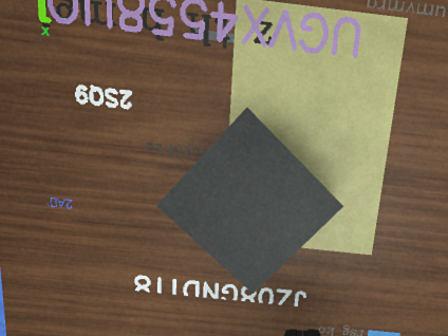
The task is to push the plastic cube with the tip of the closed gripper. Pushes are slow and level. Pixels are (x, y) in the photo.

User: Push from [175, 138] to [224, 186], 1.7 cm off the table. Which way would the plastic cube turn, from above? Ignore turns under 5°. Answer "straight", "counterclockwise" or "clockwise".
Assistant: counterclockwise
